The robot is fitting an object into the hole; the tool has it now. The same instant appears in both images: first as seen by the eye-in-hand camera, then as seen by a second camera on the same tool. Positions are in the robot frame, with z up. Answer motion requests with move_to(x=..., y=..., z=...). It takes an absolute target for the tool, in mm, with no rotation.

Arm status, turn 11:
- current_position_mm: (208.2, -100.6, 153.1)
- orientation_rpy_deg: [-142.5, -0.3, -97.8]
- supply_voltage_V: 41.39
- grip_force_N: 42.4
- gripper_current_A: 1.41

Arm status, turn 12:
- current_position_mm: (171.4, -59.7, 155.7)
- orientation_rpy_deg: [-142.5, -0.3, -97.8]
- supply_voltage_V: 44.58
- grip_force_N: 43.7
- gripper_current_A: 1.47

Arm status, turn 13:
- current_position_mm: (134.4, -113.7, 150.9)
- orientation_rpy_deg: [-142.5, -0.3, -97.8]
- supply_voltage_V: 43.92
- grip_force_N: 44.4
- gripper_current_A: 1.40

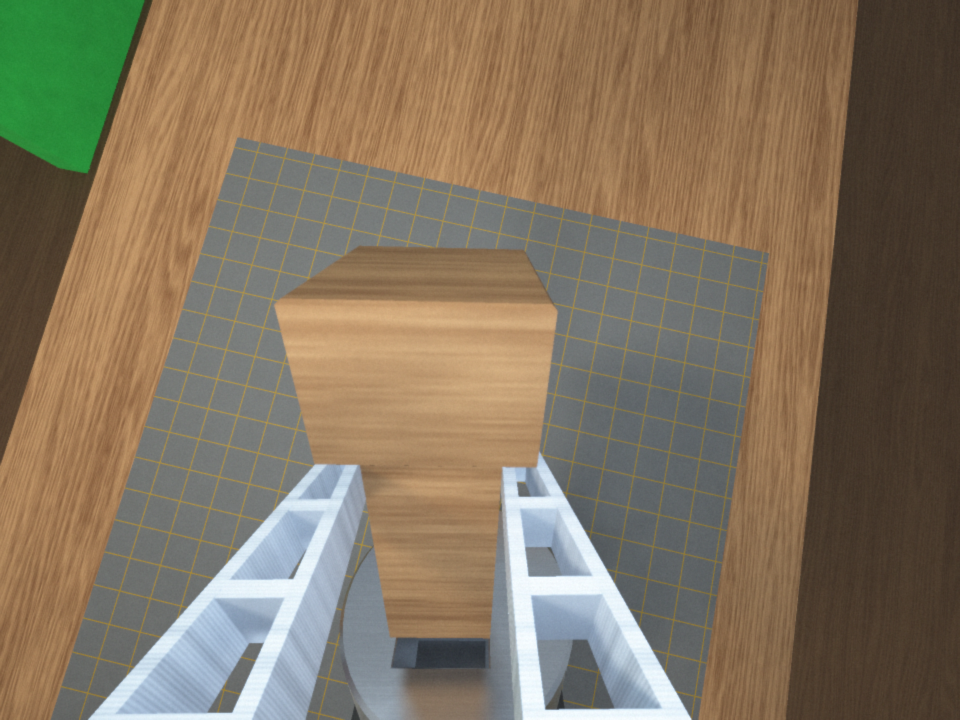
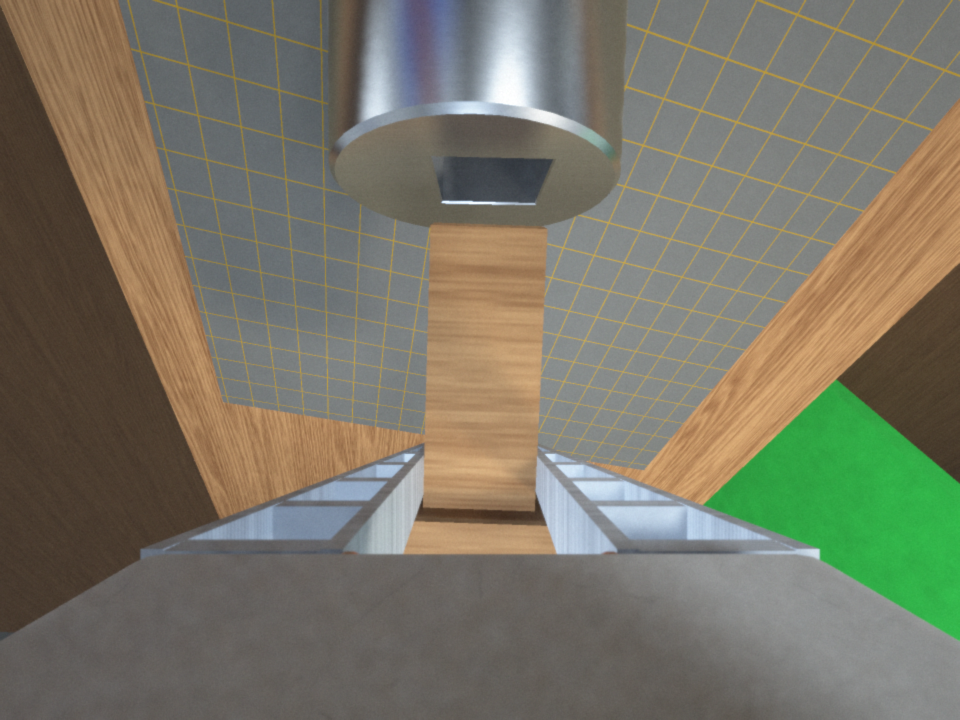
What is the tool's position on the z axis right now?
150.9 mm
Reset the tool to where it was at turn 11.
move_to(x=208.2, y=-100.6, z=153.1)
